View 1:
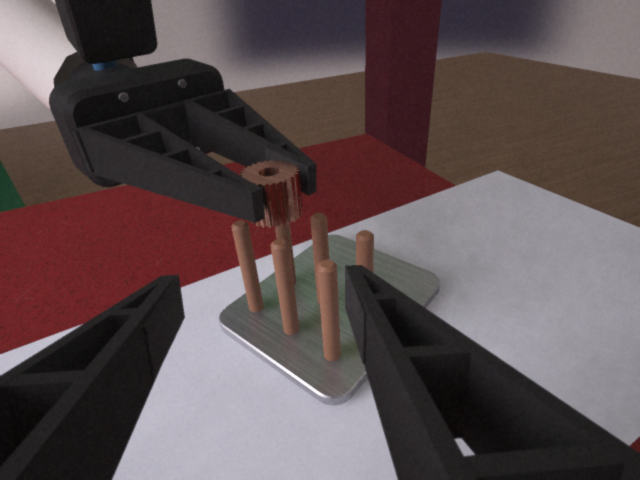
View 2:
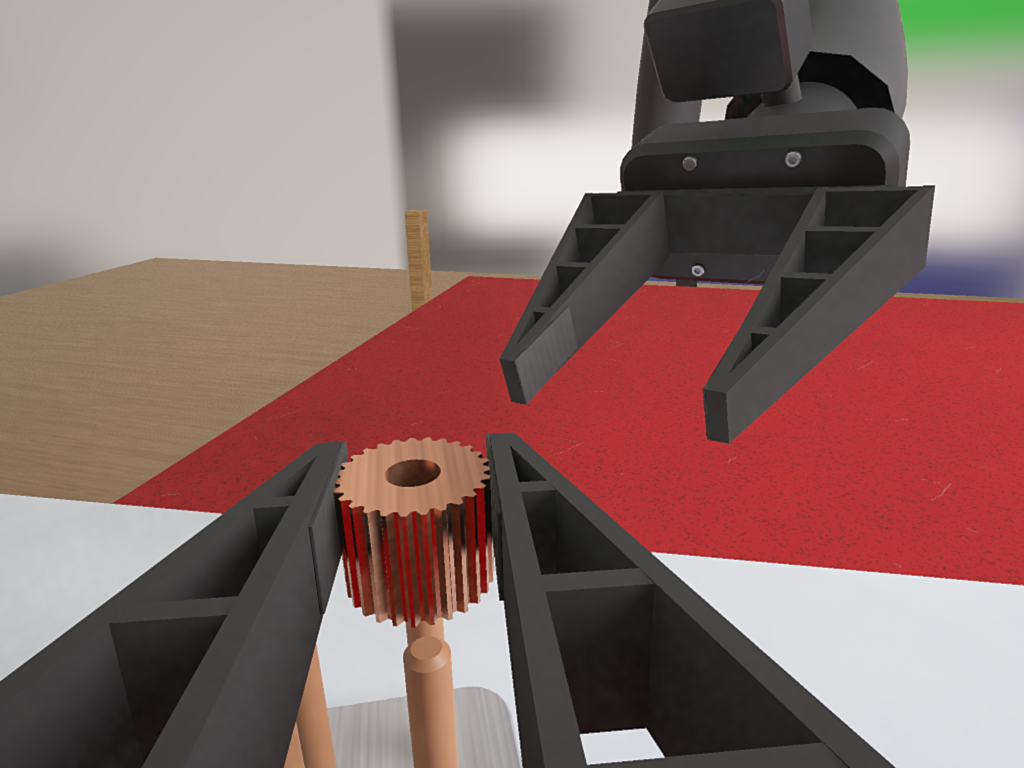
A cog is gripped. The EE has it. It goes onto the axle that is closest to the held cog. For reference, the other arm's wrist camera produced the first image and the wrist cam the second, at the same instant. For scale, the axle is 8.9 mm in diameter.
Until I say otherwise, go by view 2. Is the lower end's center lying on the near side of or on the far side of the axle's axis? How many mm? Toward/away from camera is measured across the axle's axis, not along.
0 mm

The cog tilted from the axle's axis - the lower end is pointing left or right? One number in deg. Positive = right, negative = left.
0

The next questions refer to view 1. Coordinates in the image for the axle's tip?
(279, 241)

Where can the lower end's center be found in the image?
(275, 212)

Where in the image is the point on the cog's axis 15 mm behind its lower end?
(270, 183)

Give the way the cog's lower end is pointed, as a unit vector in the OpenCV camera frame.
[0.06, 0.83, 0.56]

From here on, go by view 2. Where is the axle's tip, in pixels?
(426, 647)

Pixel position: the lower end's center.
(421, 574)

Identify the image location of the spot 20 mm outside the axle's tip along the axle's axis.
(419, 557)

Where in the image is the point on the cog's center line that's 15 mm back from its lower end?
(415, 501)

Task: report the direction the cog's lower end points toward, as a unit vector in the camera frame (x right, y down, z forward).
[0.02, 0.93, 0.37]

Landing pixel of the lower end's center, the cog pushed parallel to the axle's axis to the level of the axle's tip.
(427, 647)

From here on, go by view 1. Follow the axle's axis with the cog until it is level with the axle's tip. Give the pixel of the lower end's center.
(279, 241)
